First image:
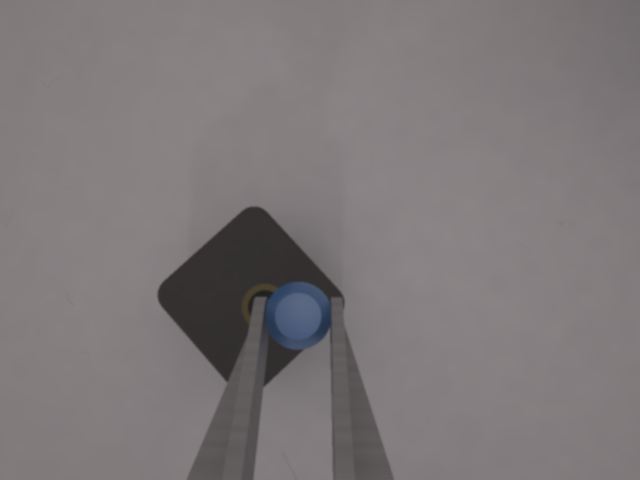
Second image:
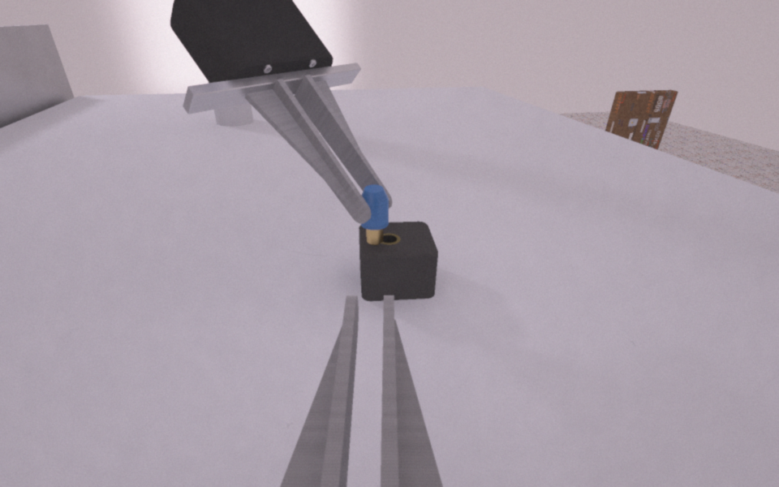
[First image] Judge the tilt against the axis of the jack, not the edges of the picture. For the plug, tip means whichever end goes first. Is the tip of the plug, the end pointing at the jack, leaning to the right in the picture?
No
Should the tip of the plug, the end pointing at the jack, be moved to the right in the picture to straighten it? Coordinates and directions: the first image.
Yes
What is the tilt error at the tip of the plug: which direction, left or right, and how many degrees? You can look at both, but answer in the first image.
Left, 3°
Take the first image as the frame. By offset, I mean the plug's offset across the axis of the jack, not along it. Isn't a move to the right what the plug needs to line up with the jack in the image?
No
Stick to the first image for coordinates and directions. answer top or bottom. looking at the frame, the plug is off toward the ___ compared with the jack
bottom
